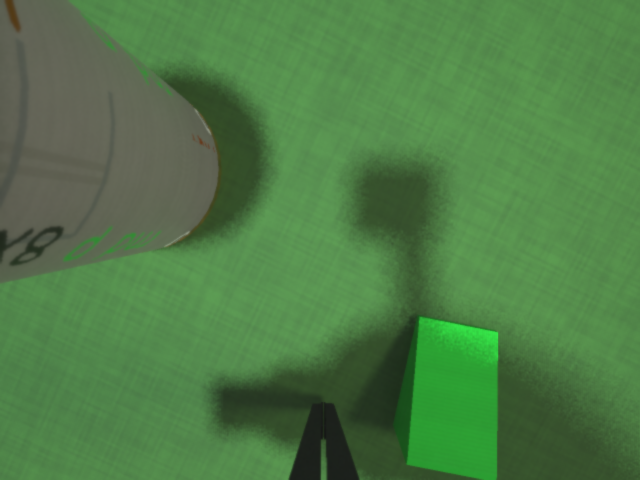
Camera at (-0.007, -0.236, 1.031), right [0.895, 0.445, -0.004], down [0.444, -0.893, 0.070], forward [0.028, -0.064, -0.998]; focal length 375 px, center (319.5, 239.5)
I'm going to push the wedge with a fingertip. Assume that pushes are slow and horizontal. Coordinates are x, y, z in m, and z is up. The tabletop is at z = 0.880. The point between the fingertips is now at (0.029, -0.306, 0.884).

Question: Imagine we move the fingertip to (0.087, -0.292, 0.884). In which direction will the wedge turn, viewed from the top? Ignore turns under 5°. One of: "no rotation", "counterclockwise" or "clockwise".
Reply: counterclockwise

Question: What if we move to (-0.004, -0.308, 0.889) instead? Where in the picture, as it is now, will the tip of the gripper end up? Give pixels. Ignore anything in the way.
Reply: (245, 381)

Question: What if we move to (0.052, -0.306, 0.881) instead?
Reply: (372, 427)

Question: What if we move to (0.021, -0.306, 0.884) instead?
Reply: (306, 400)
